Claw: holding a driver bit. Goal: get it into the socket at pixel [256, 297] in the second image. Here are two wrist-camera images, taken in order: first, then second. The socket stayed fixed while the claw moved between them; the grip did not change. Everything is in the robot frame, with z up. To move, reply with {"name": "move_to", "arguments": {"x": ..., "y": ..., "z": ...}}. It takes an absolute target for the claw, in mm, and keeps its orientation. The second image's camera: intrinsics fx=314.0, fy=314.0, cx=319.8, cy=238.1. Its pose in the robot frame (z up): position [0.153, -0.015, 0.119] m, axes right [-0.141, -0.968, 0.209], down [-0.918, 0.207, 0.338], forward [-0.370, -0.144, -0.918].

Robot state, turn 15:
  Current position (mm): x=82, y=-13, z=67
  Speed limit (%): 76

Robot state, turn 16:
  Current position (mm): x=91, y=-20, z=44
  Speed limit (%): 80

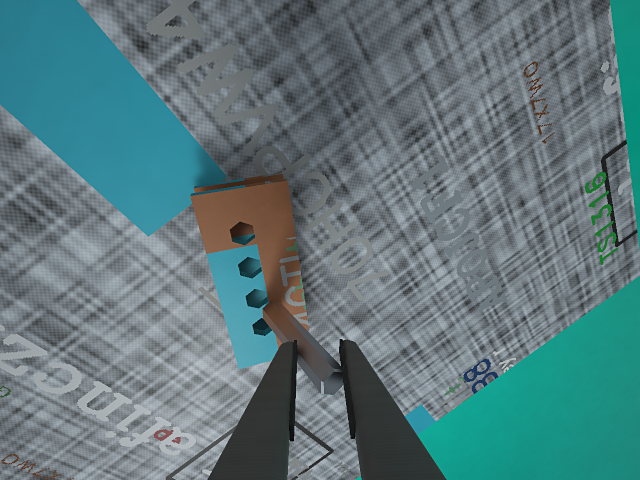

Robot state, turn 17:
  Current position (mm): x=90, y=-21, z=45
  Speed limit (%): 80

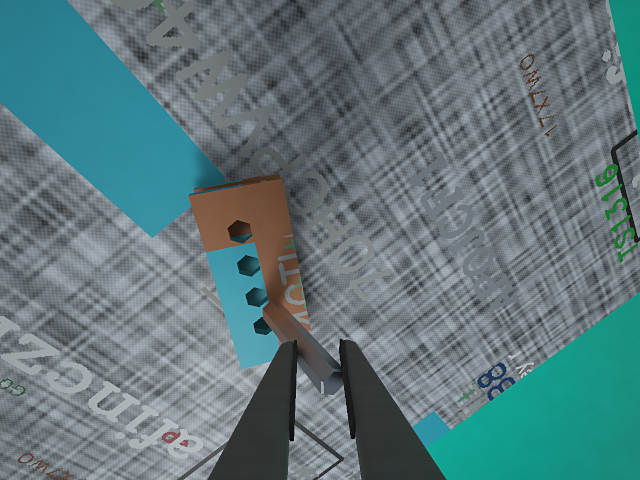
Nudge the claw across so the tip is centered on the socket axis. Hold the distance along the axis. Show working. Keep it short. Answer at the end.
Now at x=90, y=-21, z=45
Move by x=5, y=4, z=0
x: 90 + 5 = 95
y: -21 + 4 = -17
z: 45 + 0 = 45
Final answer: {"name": "move_to", "arguments": {"x": 95, "y": -17, "z": 45}}
